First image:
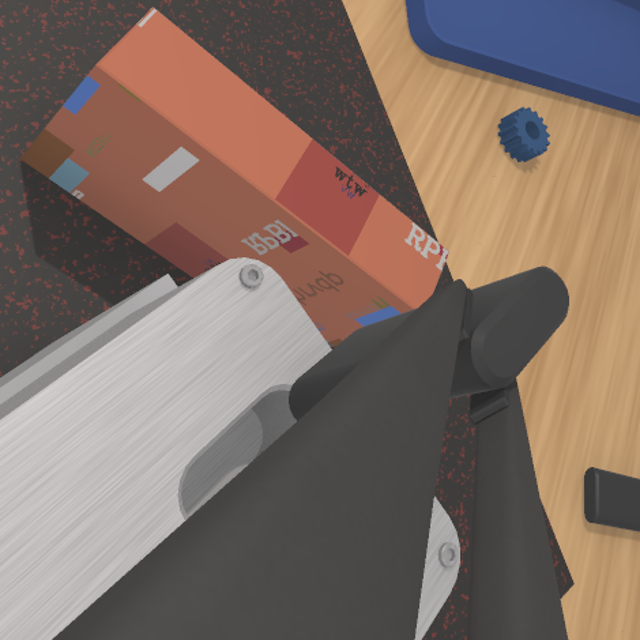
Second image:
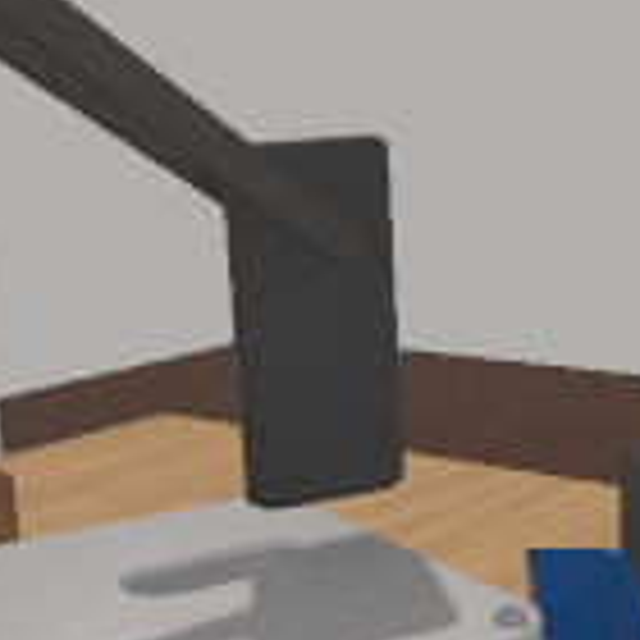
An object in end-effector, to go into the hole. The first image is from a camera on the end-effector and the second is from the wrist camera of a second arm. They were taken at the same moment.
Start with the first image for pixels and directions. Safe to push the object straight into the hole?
No. Twist the object 4° counterclockwise, as seen from its tail end. Move the object 0.010 m down in the image and 0.015 m toward the camera. Then guide it straight in.
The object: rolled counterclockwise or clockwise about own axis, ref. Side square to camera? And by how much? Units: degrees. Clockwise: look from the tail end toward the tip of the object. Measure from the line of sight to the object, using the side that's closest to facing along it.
Counterclockwise, 22°
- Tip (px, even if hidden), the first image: (337,375)
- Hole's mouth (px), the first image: (253,455)
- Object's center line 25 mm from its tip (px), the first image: (418,352)
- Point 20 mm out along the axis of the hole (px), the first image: (313,445)
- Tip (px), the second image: (326,493)
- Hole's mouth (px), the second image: (221,566)
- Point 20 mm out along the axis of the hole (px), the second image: (210,429)
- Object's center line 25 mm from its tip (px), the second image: (316,326)
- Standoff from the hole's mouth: 0.007 m
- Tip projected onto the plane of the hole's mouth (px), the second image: (329,538)
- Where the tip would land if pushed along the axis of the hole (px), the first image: (317,380)
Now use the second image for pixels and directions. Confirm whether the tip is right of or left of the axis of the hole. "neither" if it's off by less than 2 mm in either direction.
Right
